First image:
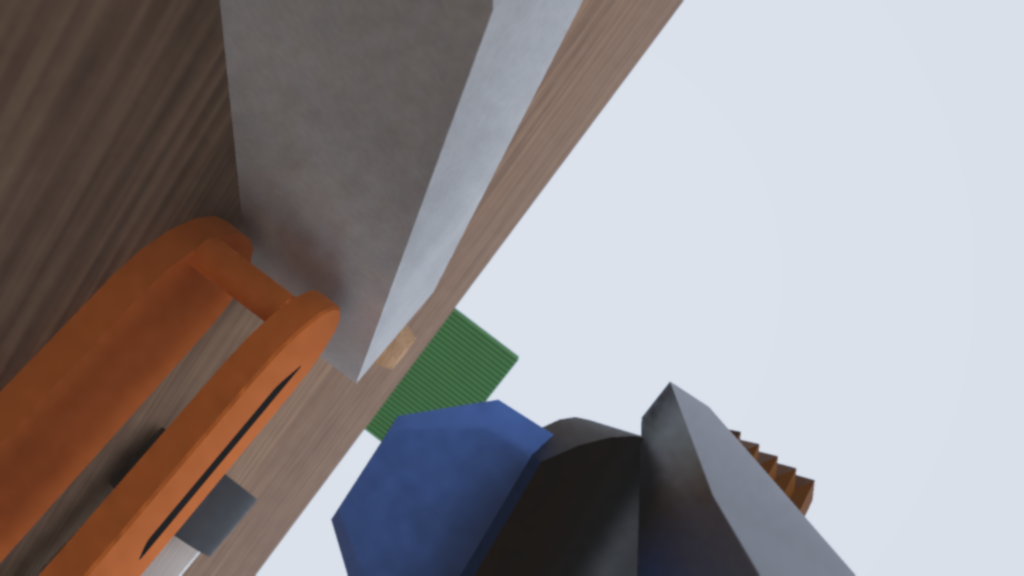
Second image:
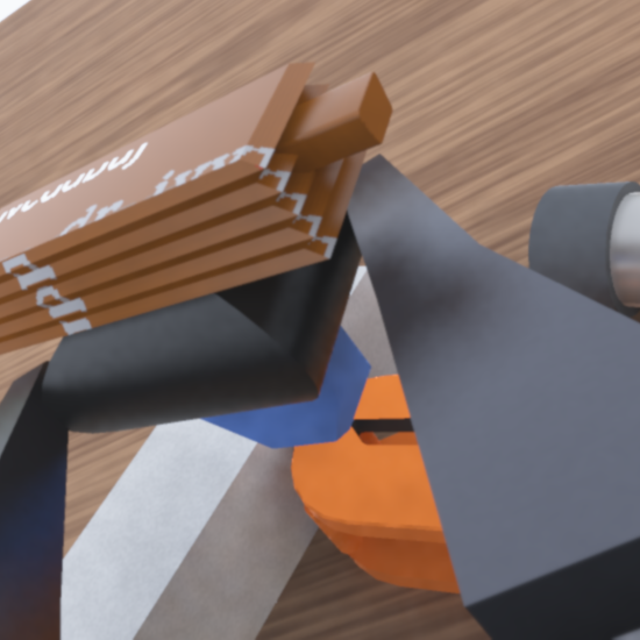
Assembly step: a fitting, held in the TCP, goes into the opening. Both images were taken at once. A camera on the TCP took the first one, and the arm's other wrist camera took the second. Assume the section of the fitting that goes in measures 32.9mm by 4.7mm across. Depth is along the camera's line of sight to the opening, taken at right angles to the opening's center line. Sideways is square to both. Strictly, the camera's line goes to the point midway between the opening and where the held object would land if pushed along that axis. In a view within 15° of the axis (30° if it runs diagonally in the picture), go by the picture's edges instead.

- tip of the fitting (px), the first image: x=364, y=468
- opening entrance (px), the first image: x=219, y=459
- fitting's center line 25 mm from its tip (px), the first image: x=527, y=568
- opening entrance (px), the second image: x=440, y=431
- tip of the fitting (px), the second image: x=304, y=439
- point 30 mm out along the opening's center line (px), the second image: x=362, y=309
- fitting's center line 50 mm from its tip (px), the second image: x=94, y=192
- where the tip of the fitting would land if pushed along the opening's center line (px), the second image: x=353, y=500
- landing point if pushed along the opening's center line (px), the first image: x=257, y=386

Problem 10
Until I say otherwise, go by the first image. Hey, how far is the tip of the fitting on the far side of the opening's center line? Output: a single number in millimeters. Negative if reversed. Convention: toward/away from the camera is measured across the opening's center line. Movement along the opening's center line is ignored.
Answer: -15

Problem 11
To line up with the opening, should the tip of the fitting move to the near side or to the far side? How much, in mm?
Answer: far side, 15 mm

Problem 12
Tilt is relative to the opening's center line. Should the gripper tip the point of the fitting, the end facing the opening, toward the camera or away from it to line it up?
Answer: Away from it

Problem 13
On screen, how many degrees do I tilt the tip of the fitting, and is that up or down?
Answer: 5°, up

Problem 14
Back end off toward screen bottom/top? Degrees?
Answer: Toward screen top, 5°

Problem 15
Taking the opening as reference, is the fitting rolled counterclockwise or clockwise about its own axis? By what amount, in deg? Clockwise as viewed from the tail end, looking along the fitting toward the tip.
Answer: counterclockwise, 3 degrees

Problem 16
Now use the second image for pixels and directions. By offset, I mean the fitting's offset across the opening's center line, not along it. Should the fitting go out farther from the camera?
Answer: Yes

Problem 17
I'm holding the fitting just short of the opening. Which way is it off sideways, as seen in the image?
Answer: Left.
